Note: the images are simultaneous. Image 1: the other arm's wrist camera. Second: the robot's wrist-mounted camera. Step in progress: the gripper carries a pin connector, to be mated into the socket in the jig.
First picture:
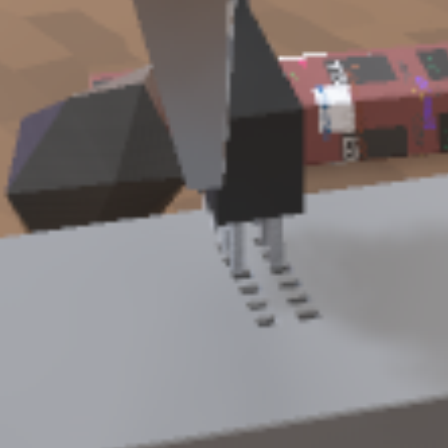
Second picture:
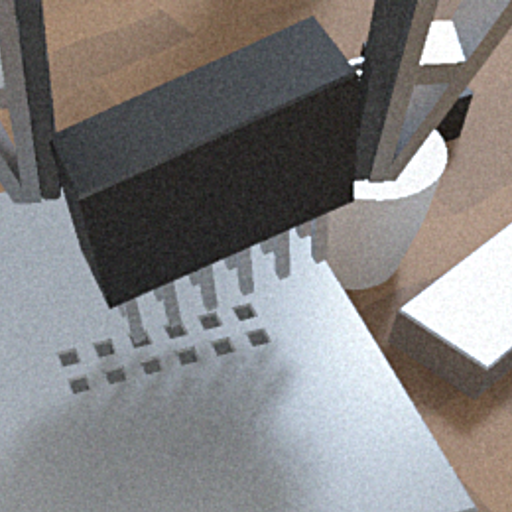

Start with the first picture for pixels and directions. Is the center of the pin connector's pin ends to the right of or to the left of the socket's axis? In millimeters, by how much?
Left, 3.6 mm
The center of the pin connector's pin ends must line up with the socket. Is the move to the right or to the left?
Right
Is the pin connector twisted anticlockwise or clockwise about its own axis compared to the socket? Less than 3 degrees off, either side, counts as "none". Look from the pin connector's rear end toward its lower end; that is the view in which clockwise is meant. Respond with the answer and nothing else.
none
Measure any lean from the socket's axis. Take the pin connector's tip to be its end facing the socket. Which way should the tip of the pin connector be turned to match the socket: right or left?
Right
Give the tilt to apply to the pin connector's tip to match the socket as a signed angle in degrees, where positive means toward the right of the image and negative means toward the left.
+2.3°
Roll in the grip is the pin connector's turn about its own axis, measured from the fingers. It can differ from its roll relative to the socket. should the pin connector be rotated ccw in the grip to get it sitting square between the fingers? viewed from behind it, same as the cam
no
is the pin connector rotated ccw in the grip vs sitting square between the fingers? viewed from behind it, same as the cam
yes
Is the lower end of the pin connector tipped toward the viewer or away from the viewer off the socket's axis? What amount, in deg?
Away, 10.3 degrees
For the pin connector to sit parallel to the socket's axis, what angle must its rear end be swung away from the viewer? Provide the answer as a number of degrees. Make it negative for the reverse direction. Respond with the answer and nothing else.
10.3
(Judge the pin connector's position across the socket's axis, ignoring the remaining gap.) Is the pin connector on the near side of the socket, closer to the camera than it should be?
No
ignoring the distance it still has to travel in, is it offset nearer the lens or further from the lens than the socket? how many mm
further from the lens, 8.2 mm
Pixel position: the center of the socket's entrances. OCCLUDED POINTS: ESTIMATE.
(266, 279)
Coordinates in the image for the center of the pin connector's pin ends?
(234, 215)
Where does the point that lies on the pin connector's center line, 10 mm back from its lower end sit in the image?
(232, 149)
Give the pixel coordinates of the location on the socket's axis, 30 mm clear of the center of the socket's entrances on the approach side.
(251, 56)
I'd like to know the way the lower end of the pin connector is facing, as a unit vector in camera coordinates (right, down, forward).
[-0.01, 0.91, 0.42]
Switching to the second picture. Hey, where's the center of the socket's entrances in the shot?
(163, 347)
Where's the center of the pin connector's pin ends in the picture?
(221, 285)
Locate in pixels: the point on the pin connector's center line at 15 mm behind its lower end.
(207, 181)
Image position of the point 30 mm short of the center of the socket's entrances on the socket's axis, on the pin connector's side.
(164, 116)
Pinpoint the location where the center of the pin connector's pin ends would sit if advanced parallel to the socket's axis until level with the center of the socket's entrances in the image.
(218, 321)
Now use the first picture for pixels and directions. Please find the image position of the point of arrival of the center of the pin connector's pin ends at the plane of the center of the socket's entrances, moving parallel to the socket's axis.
(236, 256)
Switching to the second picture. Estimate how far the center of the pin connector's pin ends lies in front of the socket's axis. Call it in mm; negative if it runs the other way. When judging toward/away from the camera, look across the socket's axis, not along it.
-5.1
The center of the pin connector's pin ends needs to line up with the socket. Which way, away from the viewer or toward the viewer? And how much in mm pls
Toward, 5.1 mm
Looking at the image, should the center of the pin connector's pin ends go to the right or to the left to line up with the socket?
Left
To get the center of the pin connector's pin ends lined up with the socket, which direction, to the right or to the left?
Left
